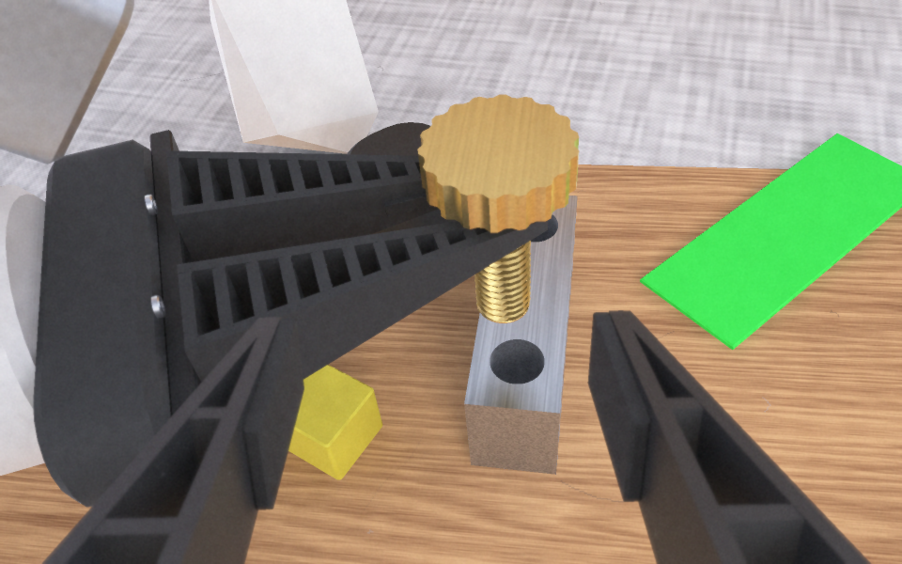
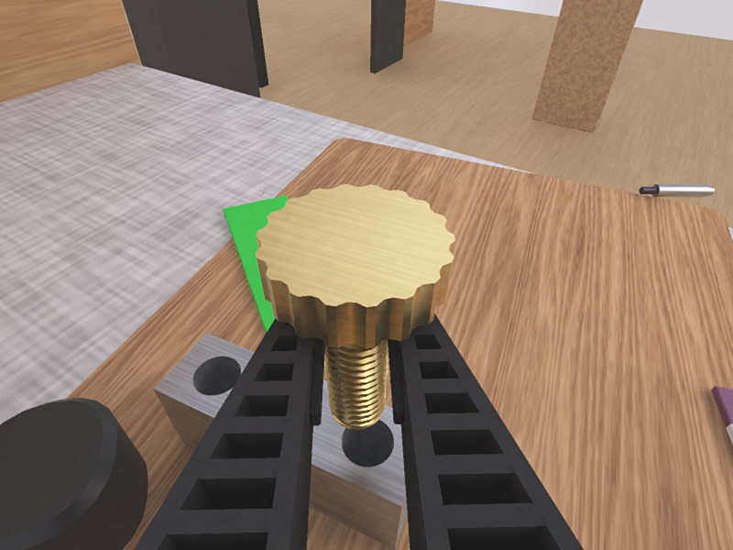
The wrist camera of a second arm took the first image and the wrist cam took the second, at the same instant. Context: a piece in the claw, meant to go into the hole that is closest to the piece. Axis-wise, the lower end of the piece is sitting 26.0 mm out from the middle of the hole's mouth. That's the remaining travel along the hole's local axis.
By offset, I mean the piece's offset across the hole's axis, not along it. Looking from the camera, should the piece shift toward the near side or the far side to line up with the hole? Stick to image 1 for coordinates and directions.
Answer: Near side
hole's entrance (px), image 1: (517, 361)
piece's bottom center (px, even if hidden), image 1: (503, 303)
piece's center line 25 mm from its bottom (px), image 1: (501, 245)
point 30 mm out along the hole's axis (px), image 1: (516, 301)
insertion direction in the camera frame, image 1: [0.07, 0.65, 0.75]
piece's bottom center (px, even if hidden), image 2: (357, 405)
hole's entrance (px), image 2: (367, 441)
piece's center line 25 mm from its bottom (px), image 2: (356, 350)
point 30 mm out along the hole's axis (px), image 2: (368, 388)
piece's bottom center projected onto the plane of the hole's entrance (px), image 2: (357, 449)
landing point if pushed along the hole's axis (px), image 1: (505, 355)

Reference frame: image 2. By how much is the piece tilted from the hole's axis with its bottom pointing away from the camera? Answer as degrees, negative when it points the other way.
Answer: 0
